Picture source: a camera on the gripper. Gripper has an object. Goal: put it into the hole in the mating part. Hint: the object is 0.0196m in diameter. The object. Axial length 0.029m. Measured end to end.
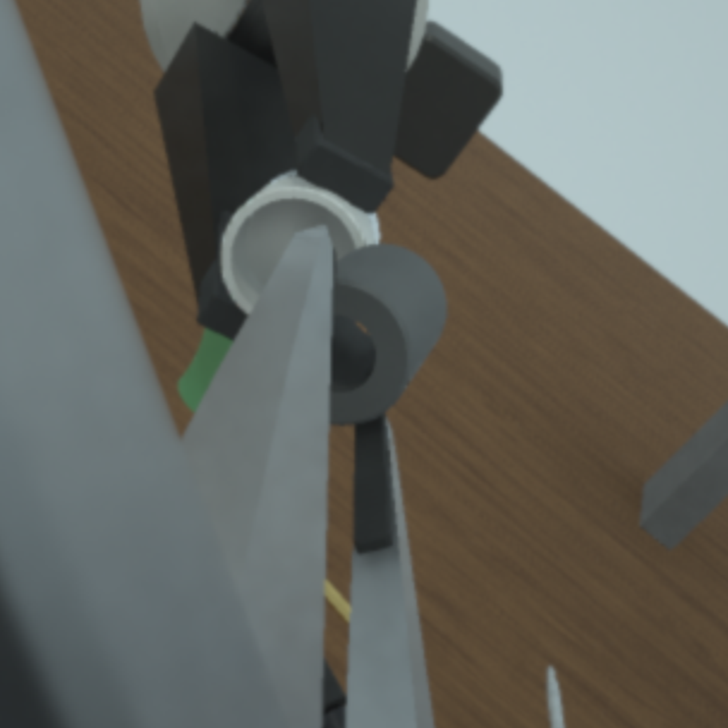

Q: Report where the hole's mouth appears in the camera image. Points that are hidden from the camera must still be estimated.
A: (293, 261)

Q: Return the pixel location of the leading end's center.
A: (383, 306)

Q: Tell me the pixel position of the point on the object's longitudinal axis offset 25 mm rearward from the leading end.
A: (343, 346)

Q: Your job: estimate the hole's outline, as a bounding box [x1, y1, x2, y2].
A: [231, 198, 357, 323]

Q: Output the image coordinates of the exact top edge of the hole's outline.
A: (293, 198)

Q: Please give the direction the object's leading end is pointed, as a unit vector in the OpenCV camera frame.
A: [0.25, -0.16, 0.95]

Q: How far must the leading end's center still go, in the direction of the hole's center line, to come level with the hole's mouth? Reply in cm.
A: Unclear from nearly end-on: roughly 0 to 0.6 cm. A side view would settle it.

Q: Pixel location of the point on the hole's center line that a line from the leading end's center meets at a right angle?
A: (291, 265)

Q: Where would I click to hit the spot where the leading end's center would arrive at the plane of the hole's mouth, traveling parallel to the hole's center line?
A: (384, 302)

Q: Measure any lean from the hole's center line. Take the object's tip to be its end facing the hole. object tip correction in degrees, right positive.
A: -8

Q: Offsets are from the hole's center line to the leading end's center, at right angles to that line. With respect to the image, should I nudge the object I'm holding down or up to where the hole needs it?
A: up

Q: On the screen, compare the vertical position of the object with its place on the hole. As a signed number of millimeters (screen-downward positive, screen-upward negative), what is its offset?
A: +6 mm

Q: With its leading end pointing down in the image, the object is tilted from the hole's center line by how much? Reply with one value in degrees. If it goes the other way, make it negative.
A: 2

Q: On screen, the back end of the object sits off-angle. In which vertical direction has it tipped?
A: Up

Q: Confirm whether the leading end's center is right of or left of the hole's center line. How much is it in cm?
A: Right, 1.4 cm

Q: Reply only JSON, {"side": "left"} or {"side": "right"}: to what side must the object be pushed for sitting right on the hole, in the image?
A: {"side": "left"}

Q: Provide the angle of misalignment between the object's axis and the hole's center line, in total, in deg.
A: 9°
